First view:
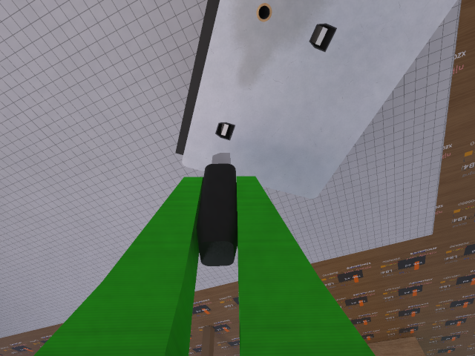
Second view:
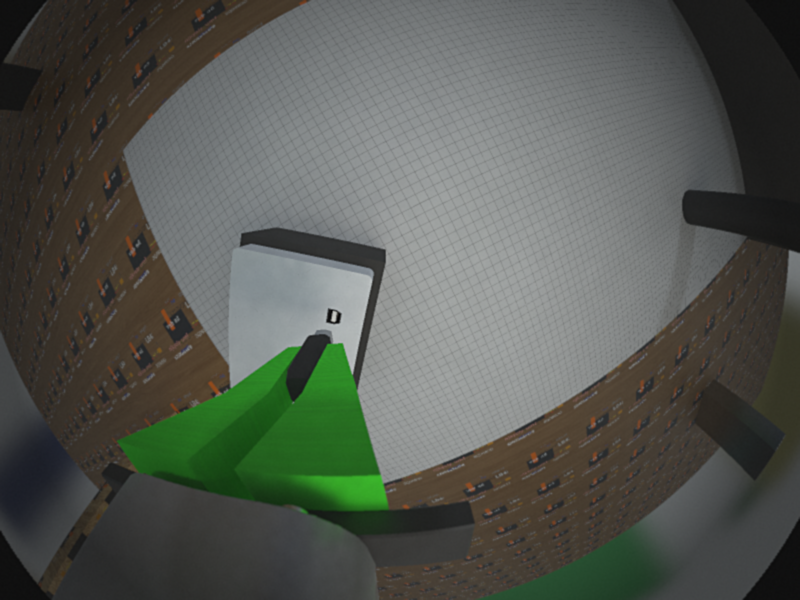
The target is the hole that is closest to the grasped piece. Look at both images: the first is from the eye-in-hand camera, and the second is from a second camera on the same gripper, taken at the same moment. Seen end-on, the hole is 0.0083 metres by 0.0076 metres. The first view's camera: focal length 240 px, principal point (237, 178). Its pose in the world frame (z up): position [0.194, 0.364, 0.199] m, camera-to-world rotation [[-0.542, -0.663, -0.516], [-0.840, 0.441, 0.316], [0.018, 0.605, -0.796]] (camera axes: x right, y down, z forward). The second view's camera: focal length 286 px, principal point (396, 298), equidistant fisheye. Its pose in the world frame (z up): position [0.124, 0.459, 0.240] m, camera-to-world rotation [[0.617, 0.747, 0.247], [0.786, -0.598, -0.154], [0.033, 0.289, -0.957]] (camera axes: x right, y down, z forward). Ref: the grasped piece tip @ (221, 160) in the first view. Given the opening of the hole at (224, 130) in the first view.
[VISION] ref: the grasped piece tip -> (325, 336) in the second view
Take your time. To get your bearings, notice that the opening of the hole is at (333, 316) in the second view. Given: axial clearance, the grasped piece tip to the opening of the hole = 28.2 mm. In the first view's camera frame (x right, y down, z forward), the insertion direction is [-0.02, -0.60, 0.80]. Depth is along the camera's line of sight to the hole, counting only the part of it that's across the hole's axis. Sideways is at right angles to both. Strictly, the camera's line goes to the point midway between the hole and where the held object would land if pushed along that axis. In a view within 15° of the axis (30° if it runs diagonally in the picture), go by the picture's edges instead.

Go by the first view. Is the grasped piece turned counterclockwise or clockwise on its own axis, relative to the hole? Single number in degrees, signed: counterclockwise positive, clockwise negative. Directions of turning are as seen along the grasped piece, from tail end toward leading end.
19
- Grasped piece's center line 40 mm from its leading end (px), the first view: (217, 235)
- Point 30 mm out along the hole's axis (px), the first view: (223, 162)
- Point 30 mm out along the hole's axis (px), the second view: (323, 338)
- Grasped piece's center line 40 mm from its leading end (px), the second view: (304, 381)
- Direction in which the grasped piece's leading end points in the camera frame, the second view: [-0.03, -0.29, 0.96]
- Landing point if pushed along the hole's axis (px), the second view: (334, 316)
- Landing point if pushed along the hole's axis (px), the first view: (223, 130)
